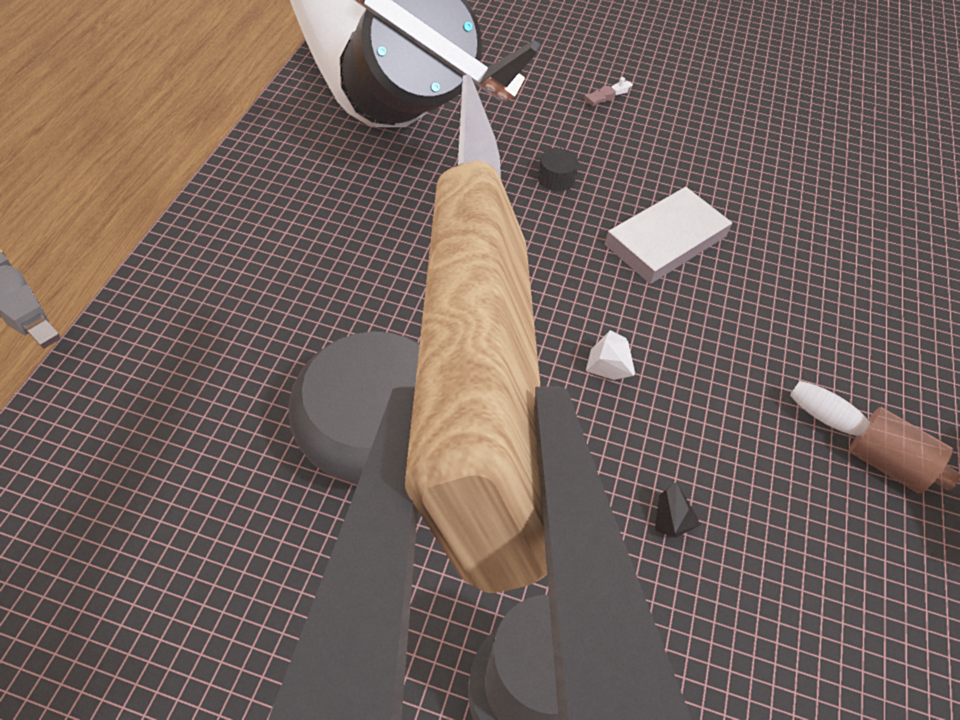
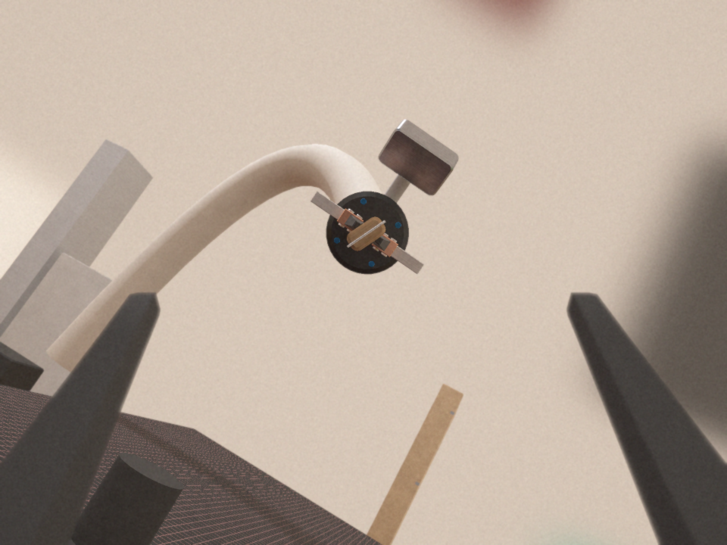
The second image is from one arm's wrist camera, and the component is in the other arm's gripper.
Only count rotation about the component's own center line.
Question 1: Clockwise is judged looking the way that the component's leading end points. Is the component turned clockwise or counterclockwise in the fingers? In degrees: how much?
counterclockwise, 21 deg

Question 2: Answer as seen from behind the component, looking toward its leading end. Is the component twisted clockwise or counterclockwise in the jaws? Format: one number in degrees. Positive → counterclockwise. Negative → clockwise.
21

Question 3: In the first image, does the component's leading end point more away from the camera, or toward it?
away

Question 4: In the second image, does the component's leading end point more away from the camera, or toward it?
toward
